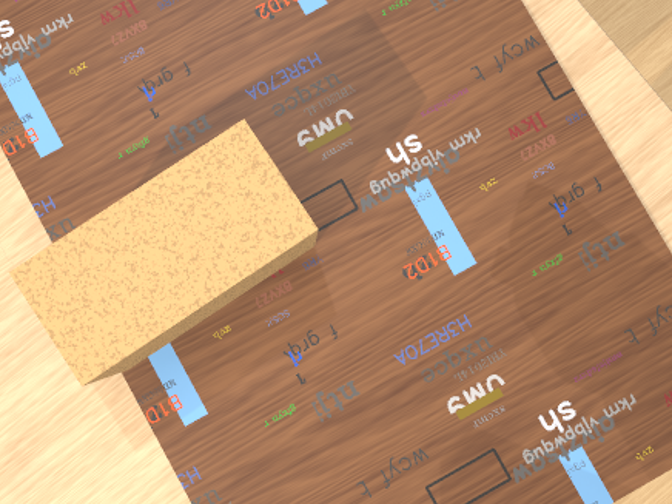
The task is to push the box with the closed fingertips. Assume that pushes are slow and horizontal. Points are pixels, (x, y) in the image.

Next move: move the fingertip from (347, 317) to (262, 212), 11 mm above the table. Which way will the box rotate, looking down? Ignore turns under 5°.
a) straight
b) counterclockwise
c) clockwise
b
